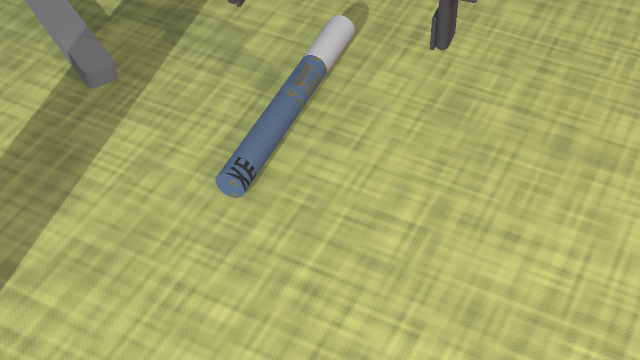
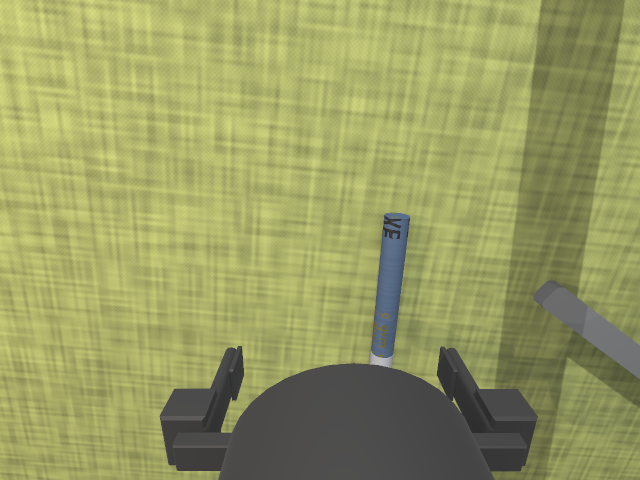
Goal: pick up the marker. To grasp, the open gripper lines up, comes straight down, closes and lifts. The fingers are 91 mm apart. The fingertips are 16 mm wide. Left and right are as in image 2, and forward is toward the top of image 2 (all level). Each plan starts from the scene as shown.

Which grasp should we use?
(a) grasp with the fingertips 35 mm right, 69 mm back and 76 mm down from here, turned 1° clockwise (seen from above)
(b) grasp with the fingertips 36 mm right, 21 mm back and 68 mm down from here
(a)

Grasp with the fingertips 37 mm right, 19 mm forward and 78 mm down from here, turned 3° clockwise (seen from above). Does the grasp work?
Yes.

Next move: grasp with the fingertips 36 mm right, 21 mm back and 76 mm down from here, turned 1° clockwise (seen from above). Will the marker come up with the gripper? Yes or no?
Yes

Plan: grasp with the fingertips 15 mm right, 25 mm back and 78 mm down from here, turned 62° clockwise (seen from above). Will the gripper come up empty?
Yes

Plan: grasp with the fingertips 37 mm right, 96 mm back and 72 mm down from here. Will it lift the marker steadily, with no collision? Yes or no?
No

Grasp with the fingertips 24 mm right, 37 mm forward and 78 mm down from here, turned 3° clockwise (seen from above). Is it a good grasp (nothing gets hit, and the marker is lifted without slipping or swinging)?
Yes

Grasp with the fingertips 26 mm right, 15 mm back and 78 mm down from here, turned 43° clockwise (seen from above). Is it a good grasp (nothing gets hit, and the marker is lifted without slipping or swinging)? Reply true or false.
true

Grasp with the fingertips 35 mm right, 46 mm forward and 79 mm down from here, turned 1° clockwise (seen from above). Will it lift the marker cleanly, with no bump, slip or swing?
Yes.
